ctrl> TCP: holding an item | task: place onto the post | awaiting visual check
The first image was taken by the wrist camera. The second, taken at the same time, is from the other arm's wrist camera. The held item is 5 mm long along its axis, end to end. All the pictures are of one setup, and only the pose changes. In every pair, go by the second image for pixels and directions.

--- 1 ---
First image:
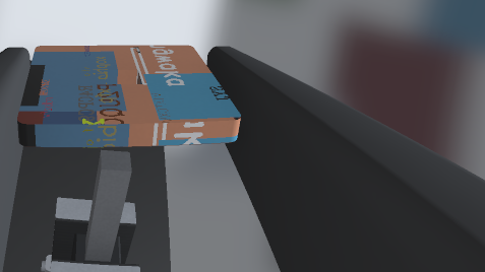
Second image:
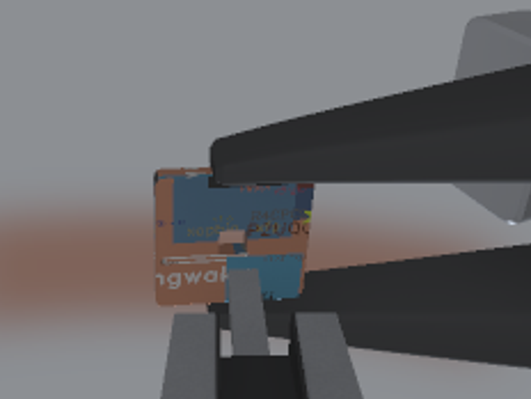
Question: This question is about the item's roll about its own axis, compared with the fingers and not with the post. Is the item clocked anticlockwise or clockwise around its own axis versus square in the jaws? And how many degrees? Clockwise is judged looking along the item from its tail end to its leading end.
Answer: 0°
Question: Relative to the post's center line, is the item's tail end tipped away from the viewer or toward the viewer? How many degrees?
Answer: Toward, 6°
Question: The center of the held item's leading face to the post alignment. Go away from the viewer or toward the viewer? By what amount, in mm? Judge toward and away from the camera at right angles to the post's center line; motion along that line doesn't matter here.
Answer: Away, 1.1 mm

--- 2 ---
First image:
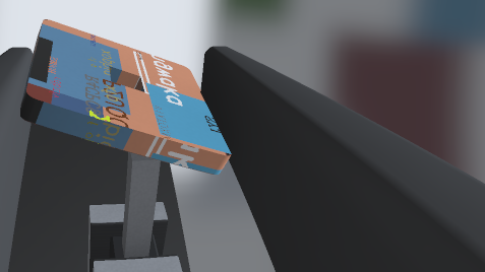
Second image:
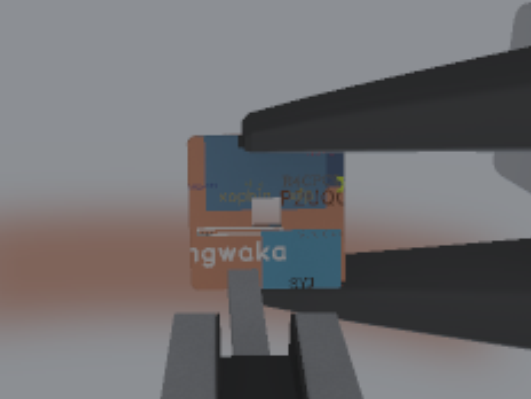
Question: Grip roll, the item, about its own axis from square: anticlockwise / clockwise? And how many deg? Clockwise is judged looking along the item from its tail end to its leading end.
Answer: 0°
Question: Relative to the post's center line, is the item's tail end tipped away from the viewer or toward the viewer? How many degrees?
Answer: Away, 20°
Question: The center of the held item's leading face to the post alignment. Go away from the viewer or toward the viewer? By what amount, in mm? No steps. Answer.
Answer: Away, 7.0 mm

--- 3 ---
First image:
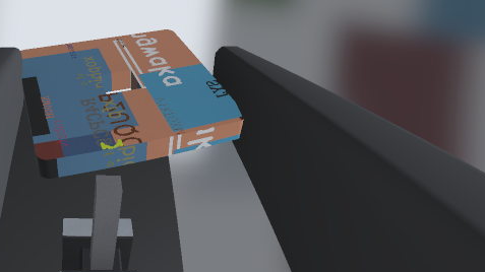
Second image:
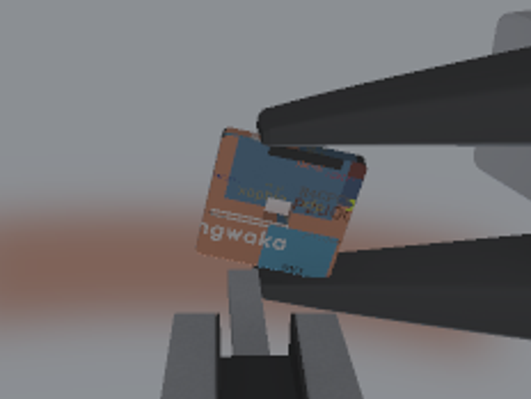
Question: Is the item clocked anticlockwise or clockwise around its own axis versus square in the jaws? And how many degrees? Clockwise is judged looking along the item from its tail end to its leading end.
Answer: Anticlockwise, 12°
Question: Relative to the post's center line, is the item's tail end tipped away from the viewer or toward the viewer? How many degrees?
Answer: Toward, 4°

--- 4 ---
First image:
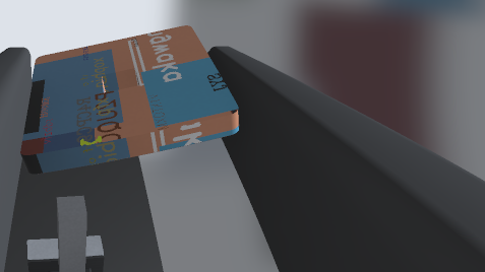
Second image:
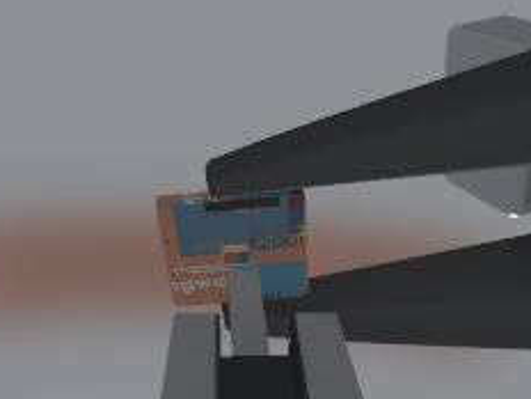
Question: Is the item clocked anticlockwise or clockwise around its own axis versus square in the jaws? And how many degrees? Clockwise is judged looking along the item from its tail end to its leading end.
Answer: 0°
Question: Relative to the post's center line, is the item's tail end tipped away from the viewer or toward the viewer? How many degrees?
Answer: Toward, 13°
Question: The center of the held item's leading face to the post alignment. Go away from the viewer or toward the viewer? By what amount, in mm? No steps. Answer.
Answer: Toward, 11.2 mm

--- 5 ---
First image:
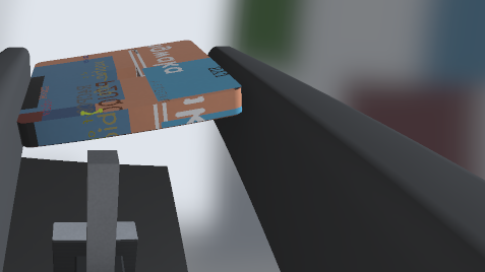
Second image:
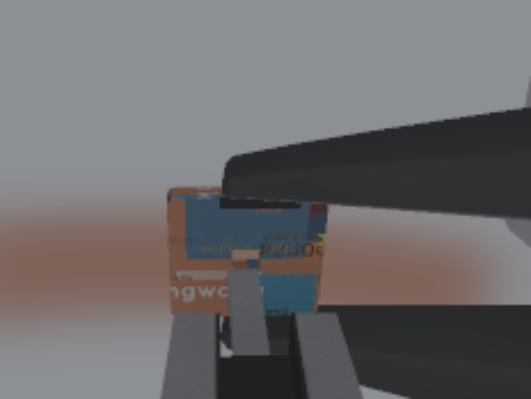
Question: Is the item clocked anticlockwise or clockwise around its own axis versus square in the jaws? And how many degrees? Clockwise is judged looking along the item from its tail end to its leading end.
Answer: 0°
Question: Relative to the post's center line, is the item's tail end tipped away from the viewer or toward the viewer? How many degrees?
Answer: Toward, 9°
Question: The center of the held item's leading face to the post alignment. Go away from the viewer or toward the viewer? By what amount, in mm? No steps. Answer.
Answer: Toward, 4.2 mm
